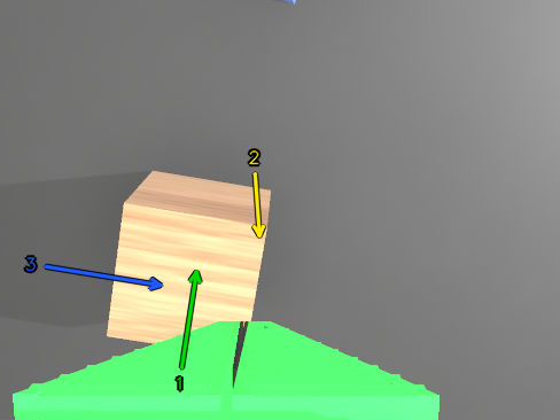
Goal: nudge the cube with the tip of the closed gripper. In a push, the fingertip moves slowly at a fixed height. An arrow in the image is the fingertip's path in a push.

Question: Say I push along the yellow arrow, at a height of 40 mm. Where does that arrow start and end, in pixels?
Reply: From (255, 173) to (259, 235)

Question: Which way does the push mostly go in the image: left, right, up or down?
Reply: down

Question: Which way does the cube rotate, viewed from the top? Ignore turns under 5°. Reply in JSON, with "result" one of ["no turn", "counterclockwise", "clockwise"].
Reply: {"result": "clockwise"}
